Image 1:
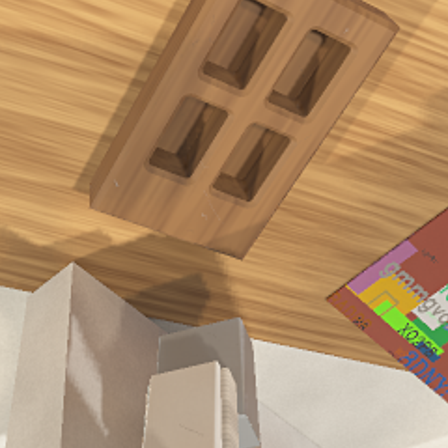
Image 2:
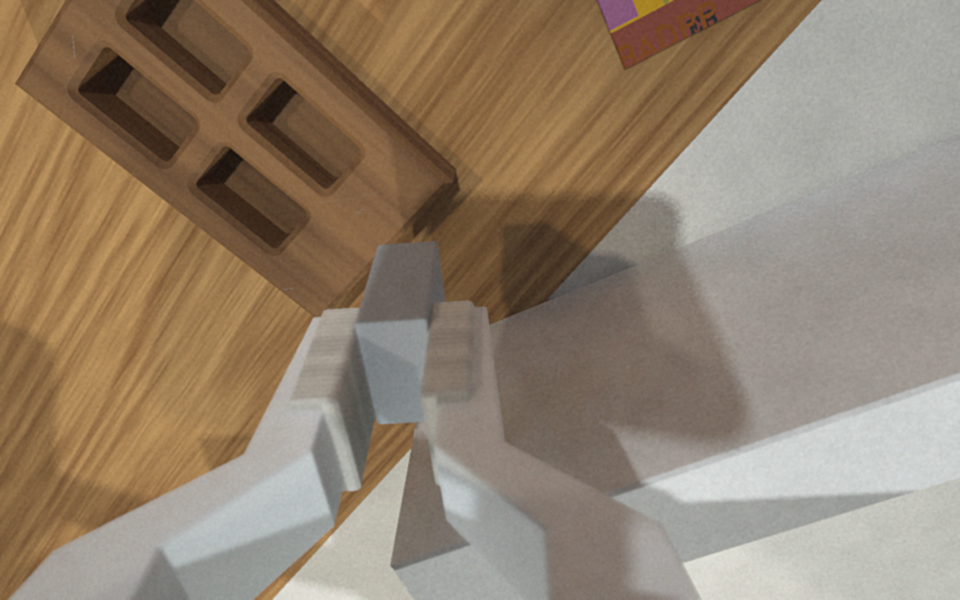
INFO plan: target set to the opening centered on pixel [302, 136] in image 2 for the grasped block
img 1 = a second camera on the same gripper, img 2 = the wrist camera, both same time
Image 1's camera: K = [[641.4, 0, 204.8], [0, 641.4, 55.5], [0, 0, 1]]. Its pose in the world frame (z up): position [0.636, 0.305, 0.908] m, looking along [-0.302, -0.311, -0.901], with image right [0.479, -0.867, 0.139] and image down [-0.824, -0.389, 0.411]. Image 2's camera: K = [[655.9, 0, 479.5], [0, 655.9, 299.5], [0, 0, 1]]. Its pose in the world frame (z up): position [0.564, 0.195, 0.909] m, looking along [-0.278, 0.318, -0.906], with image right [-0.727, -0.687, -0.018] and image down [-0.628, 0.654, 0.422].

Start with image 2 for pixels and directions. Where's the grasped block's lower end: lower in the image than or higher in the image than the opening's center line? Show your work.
Leading end at (415, 291), opening at (302, 136)
Gap along the axis ≈ 24.4 mm
Pushed straight in, it lands at (427, 242)
Its miss has a component of 104.9 px toward the bottom of the picture
Scale that way ≈ 4.99 px/mm
Offset = 104.9 / 4.99 = 21.0 mm
So: lower
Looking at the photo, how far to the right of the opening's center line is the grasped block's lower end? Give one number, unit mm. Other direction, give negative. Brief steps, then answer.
Leading end at (415, 291), opening at (302, 136)
Gap along the axis ≈ 24.4 mm
Pushed straight in, it lands at (427, 242)
Its miss has a component of 118.0 px right
Scale that way ≈ 5.08 px/mm
Offset = 118.0 / 5.08 = 23.2 mm
So: 23.2
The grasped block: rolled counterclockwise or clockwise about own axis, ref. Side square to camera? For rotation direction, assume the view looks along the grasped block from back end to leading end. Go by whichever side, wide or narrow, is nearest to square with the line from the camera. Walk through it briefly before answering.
Across its leading end, its midline runs from (386, 293) to (443, 289)
Square to the camera, that would run from (386, 286) to (443, 296)
So it's rolled about 16° counterclockwise
So: counterclockwise
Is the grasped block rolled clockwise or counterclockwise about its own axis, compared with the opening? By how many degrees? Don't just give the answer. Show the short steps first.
Across its leading end, its midline runs from (386, 293) to (443, 289)
Matched to the opening, that would run from (396, 308) to (434, 273)
So it's rolled about 42° clockwise
So: clockwise, 42 degrees
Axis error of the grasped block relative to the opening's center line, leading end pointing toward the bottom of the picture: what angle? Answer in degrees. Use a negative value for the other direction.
-8
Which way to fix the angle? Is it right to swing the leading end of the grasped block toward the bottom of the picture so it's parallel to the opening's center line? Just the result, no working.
yes
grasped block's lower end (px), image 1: (206, 341)
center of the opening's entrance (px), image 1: (252, 166)
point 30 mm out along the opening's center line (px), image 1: (284, 253)
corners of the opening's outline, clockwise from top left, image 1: (253, 124), (294, 141), (251, 205), (211, 190)
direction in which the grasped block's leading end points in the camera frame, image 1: [0.00, -0.45, 0.89]
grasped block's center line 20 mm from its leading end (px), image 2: (402, 366)
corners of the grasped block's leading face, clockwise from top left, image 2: (377, 244), (437, 240), (449, 333), (394, 337)
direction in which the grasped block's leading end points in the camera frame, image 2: [0.01, -0.55, 0.84]
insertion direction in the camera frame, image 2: [0.02, -0.42, 0.91]
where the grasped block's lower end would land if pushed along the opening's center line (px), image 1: (192, 263)
